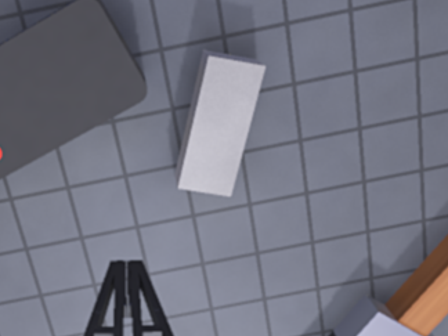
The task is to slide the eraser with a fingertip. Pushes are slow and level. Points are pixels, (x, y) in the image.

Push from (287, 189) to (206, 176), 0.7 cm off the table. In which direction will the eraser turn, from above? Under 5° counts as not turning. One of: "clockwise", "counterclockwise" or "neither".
clockwise
